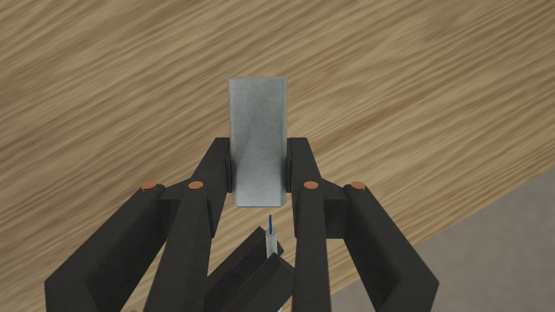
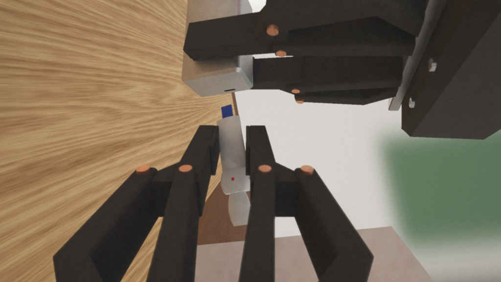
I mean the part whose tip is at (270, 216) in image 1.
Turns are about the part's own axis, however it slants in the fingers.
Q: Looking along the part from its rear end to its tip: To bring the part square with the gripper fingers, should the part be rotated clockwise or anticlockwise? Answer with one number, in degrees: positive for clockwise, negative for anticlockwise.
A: +20.8

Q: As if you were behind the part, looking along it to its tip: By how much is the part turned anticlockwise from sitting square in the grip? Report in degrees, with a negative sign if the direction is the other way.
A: +20.8

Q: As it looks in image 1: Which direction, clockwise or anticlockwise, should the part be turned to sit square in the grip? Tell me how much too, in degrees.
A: 20.8° anticlockwise
